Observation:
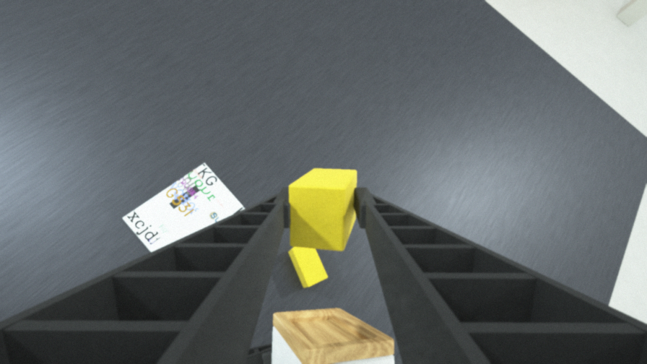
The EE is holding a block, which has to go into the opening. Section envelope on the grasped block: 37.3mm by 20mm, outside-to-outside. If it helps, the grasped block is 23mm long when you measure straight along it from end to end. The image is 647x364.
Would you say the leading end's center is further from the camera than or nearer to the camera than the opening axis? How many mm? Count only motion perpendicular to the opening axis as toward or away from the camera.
0.1 mm nearer

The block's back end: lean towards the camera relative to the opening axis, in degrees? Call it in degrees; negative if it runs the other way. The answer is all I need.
21

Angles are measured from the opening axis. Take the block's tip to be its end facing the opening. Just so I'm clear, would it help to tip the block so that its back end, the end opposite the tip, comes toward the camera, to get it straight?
No

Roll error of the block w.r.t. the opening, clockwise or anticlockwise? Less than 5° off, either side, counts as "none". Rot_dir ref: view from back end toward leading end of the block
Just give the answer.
Clockwise

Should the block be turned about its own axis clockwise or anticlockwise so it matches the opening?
Anticlockwise

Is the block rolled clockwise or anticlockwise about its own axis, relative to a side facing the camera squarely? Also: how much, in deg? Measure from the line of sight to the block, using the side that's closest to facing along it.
11° clockwise

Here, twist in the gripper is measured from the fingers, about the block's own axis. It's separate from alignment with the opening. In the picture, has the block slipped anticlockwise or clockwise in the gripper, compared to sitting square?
clockwise

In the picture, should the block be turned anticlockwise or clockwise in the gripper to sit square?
anticlockwise

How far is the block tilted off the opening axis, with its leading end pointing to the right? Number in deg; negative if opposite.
0
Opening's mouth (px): [325, 324]
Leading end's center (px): [326, 231]
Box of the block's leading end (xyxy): [291, 216, 354, 251]
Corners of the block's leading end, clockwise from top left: [314, 216], [354, 219], [342, 251], [291, 246]
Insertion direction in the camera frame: [-0.01, 0.99, -0.14]
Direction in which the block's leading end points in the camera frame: [0.00, 0.98, 0.22]
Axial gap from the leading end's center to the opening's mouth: 36.5 mm
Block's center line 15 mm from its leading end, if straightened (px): [326, 195]
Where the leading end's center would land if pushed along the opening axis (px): [325, 324]
